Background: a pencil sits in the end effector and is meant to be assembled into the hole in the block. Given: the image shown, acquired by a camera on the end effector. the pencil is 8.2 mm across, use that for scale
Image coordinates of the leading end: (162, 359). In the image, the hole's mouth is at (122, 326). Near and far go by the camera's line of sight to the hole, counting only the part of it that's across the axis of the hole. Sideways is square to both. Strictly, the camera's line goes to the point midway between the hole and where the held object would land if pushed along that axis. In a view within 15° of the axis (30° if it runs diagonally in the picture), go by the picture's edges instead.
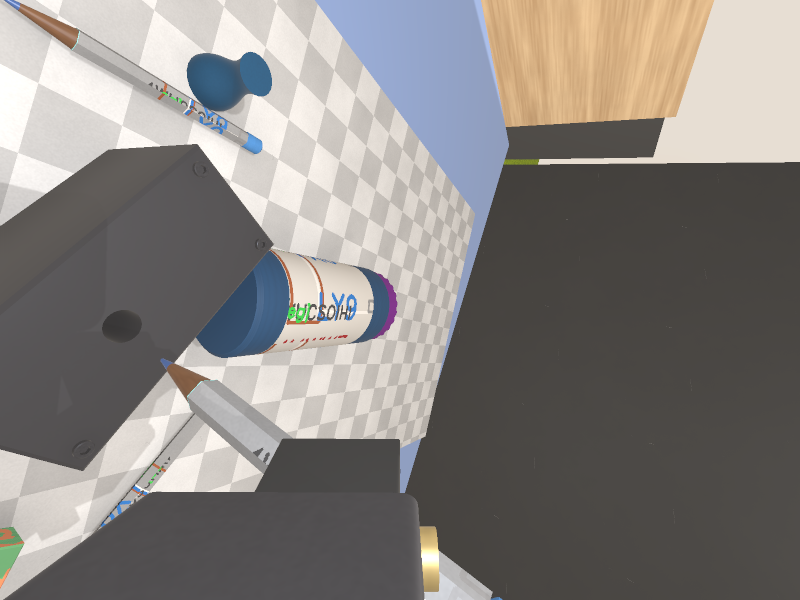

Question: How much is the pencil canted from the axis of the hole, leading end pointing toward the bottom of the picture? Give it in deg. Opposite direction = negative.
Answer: -9

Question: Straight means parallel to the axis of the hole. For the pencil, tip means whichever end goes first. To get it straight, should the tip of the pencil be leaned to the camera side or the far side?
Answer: Lean it 7° to the far side.

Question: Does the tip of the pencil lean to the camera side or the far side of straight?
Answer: It leans to the camera side, by 7°.

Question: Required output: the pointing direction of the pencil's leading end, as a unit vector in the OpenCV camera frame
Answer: [-0.82, -0.36, 0.43]

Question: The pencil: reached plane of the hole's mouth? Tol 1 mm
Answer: No

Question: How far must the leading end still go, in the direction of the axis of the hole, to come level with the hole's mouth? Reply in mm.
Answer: 23.9 mm

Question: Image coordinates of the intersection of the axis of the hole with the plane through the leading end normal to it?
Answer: (167, 346)

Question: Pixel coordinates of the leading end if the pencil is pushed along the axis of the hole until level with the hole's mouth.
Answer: (117, 338)

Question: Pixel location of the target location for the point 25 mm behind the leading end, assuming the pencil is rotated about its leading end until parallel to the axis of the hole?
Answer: (222, 388)
